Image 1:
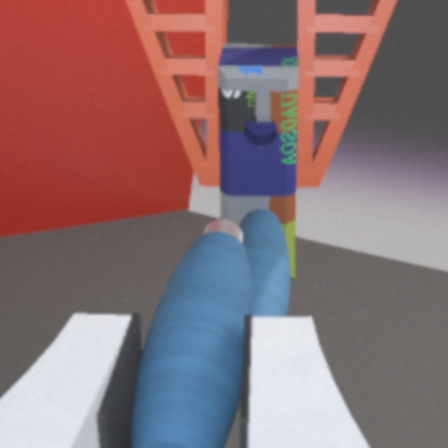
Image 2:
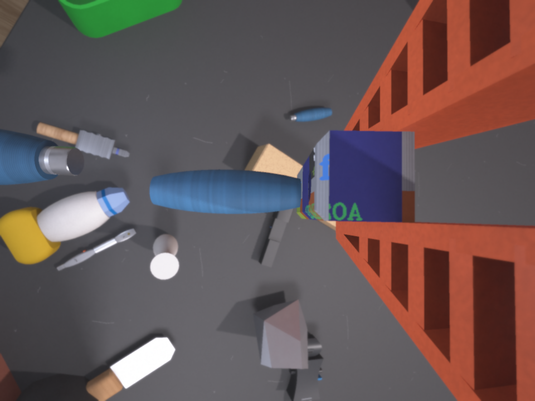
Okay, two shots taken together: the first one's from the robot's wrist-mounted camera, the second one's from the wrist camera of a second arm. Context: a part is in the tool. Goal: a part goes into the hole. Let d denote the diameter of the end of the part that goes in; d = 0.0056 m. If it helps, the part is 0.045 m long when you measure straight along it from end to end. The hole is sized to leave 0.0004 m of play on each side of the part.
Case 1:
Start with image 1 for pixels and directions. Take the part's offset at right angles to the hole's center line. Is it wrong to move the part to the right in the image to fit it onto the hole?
No
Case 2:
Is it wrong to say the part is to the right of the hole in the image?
Yes
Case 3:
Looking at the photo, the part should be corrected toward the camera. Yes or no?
No
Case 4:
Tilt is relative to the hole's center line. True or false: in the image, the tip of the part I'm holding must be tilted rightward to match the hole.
False
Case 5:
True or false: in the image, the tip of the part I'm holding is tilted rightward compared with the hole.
True
